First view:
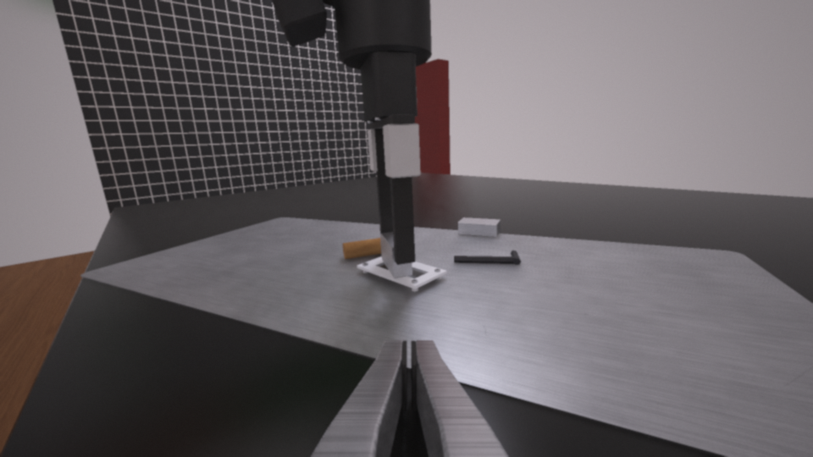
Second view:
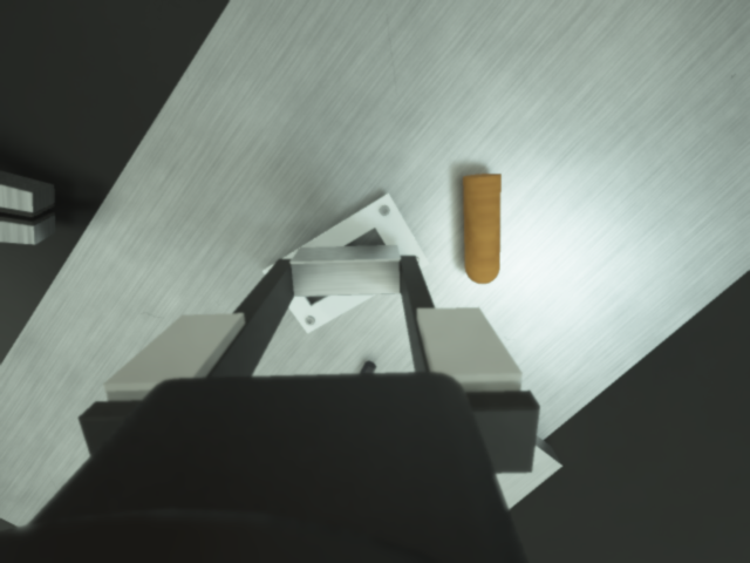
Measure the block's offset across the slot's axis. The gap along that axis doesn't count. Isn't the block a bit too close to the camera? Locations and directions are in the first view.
No
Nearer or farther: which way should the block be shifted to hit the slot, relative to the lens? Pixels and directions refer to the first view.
Nearer
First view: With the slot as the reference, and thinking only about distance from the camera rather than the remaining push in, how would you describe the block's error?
Further from the camera than the target
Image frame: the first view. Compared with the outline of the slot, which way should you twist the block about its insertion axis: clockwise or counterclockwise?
Twist it counterclockwise.
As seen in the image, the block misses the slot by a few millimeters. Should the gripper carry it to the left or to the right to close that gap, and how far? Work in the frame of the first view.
To the right, 4 mm
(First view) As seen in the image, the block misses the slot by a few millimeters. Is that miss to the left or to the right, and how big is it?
To the left, 4 mm
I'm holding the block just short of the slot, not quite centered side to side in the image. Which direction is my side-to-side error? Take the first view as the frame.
Leftward.
